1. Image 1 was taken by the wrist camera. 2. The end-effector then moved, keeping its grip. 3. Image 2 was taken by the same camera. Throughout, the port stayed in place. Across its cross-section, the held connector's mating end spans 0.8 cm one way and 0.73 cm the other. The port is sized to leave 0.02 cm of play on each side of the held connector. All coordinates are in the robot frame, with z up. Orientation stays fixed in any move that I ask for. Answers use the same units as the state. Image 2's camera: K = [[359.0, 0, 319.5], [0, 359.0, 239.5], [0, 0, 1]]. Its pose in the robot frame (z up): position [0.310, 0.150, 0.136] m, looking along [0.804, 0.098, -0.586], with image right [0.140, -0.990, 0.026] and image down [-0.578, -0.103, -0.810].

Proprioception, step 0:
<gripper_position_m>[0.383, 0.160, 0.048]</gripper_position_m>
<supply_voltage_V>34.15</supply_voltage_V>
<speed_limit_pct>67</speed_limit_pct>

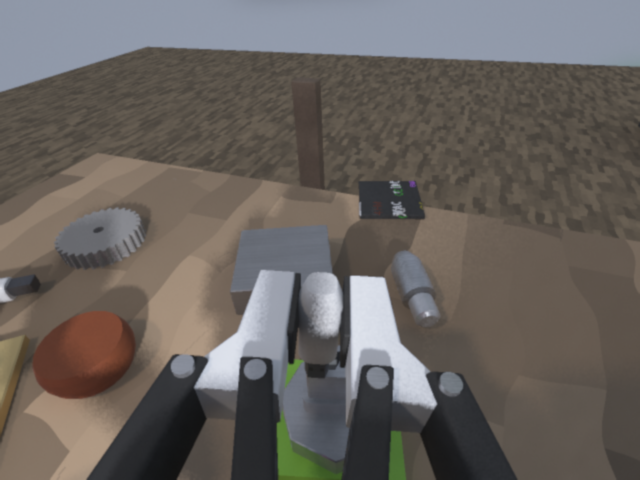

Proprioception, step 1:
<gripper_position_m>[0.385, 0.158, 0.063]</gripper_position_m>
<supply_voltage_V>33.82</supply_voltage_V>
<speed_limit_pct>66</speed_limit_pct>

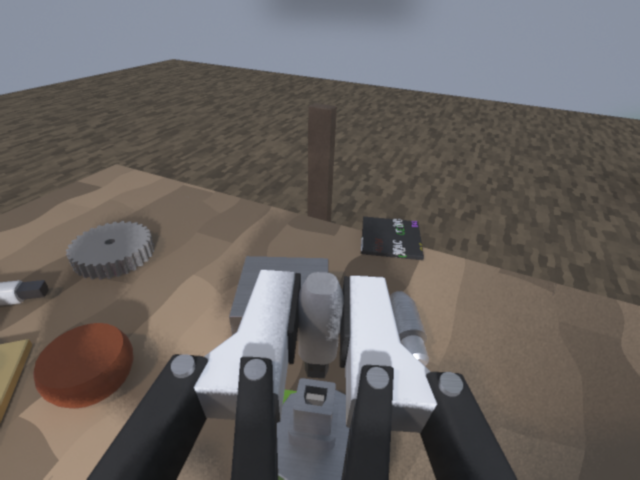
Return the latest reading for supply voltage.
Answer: 33.82 V
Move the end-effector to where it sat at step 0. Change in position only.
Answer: [-0.002, 0.002, -0.015]
